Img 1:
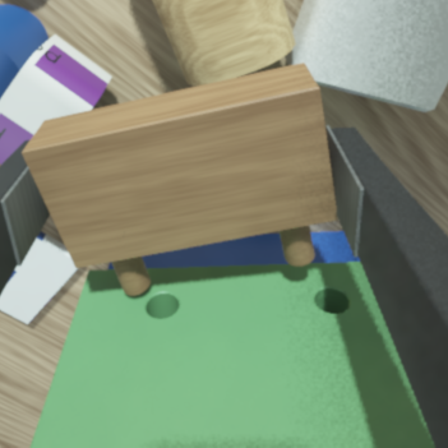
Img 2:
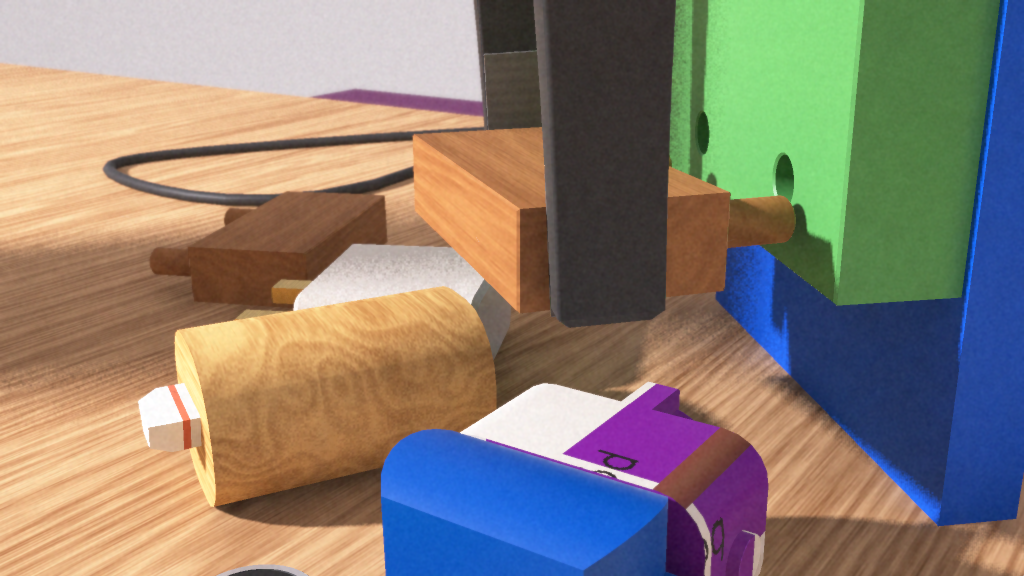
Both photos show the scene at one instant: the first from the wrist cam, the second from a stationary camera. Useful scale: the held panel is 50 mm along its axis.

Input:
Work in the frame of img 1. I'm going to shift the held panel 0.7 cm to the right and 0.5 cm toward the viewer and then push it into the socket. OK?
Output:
No. Tilt the held panel's rear end 10 degrees to the right, pivoting on its leading end. Then make that move, and slide it straight in.
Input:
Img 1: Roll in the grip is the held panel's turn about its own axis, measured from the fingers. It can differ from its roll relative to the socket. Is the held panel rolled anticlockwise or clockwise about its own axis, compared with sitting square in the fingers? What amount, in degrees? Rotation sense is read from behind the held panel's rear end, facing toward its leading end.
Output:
anticlockwise, 1 degree
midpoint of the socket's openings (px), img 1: (246, 302)
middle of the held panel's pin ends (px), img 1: (217, 271)
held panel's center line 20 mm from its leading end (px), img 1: (199, 212)
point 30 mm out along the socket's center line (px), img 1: (244, 206)
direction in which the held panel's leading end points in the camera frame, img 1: [0.23, 0.87, 0.43]
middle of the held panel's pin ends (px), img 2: (718, 190)
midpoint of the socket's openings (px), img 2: (738, 154)
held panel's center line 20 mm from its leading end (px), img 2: (618, 198)
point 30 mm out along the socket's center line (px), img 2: (582, 161)
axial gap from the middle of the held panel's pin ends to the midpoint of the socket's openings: 0.6 cm
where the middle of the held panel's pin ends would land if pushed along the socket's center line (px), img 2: (750, 188)
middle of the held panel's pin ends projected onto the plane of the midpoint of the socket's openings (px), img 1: (218, 289)
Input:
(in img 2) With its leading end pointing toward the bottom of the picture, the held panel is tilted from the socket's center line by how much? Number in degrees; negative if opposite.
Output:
-1
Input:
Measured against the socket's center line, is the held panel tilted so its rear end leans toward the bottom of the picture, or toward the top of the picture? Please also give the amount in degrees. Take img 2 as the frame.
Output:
down, 1 degree
